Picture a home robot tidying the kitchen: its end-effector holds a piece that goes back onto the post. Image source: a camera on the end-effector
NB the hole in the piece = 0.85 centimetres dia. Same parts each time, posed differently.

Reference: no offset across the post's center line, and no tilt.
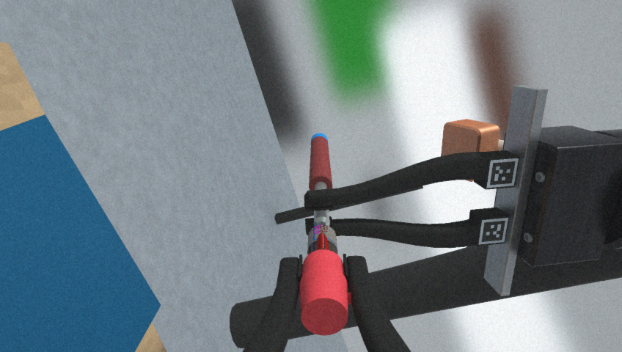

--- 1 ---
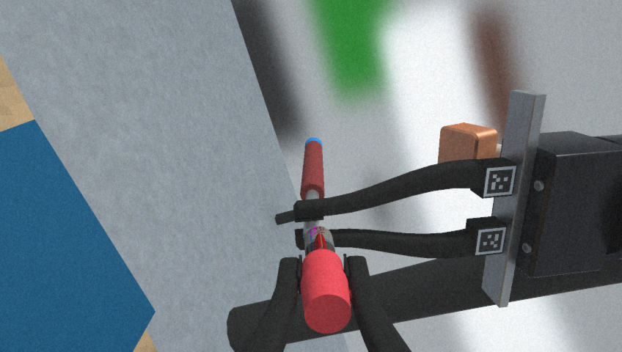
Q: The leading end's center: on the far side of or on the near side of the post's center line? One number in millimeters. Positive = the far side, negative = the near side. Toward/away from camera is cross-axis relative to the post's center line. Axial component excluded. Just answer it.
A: -1
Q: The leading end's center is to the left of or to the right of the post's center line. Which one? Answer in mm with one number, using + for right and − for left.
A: 3
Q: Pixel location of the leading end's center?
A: (318, 238)
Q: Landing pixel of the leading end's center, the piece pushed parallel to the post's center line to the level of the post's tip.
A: (318, 235)
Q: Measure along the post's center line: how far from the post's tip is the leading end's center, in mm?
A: 3 mm

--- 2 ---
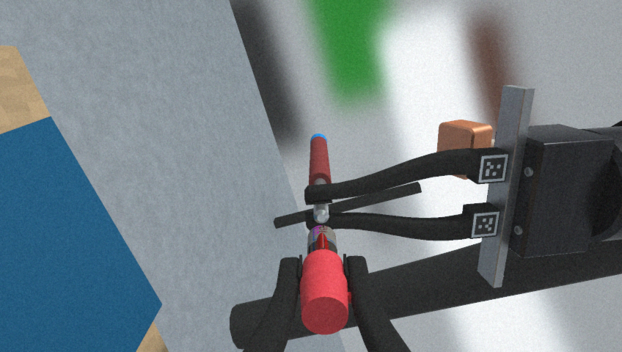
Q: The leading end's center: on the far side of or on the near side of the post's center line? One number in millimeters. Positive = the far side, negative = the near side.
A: 0
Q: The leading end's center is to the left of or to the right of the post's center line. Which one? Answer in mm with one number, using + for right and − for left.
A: 0
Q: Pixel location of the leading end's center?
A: (321, 237)
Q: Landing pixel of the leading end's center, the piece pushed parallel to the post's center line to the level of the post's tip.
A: (321, 217)
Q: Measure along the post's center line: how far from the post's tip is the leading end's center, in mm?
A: 20 mm

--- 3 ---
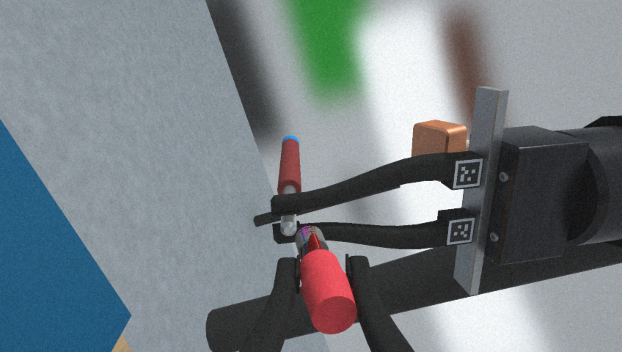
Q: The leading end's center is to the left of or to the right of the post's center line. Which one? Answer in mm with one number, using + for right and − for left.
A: 9
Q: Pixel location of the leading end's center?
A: (309, 237)
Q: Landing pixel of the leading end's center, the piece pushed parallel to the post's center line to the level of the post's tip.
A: (308, 230)
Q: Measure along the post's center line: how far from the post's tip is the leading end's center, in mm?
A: 7 mm

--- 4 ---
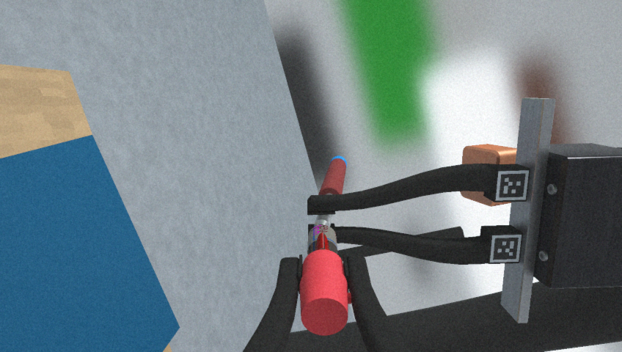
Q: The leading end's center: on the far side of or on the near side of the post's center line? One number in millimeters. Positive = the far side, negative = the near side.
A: -1
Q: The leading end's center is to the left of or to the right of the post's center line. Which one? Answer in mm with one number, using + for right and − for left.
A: 1
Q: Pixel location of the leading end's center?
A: (322, 237)
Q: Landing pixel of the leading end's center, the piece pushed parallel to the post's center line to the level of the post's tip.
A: (324, 227)
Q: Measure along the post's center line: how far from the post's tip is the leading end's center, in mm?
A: 11 mm

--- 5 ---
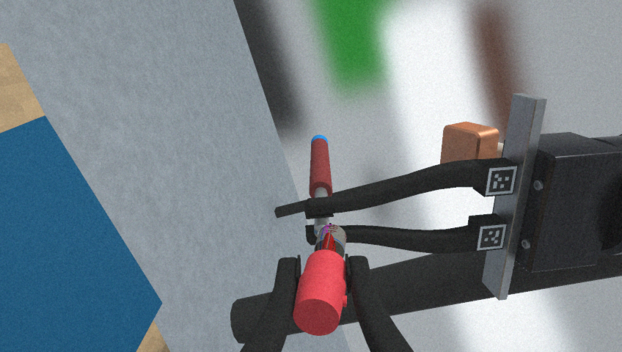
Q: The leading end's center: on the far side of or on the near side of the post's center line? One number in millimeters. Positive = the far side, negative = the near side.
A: -5
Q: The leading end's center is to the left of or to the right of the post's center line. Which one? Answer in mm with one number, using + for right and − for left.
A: 5
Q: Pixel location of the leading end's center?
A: (332, 236)
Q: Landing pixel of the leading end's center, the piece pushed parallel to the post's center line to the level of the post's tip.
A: (331, 223)
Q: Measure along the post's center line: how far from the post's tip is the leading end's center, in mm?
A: 12 mm
